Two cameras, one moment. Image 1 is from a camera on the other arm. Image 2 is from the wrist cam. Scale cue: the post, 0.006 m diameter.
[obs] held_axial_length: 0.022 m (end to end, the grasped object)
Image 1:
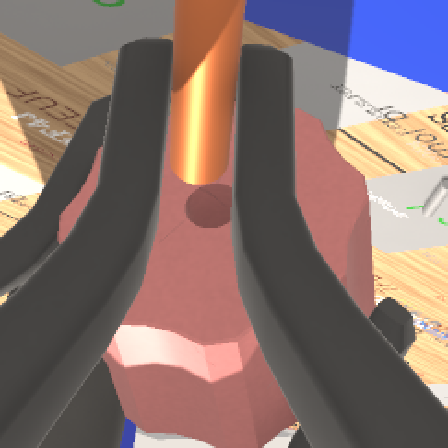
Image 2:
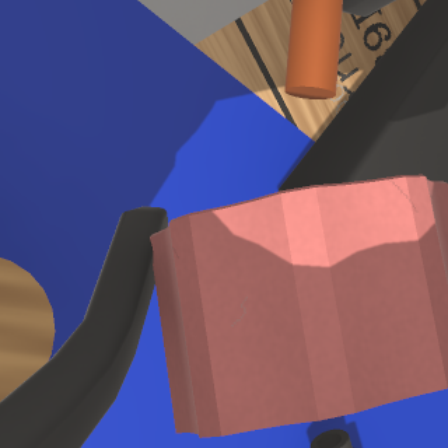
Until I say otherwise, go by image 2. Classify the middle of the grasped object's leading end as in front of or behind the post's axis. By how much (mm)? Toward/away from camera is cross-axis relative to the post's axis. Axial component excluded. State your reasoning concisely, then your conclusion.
Image 2: leading end at [301, 209], post at [310, 93]
Image 1: leading end at [212, 205], post at [199, 158]
Let g be the gap along the axis, d the offset away from image 2's camera, and s the offset to the right in image 2
s ≈ 0.1 mm
In image 2 it looks 13.7 mm out along the axis: 0.97 g + 0.24 d = 13.7
In image 1 it looks 5.0 mm out along the axis: 0.53 g - 0.67 d + 0.52 s = 5.0
Solving: g = 13.3 mm, d = 3.2 mm
Final answer: Behind, 3.2 mm
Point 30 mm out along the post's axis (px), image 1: [190, 289]
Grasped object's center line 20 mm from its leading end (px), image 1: [233, 309]
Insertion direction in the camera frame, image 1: [0.10, -0.67, -0.73]
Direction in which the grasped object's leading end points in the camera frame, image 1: [-0.09, -0.79, -0.61]
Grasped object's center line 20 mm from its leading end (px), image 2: [331, 382]
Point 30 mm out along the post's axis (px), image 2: [289, 357]
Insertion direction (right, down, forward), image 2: [0.06, -0.98, 0.19]
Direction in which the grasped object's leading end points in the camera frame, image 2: [-0.19, -0.96, 0.18]
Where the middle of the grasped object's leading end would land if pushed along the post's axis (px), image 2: [310, 99]
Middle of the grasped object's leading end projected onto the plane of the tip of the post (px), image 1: [218, 140]
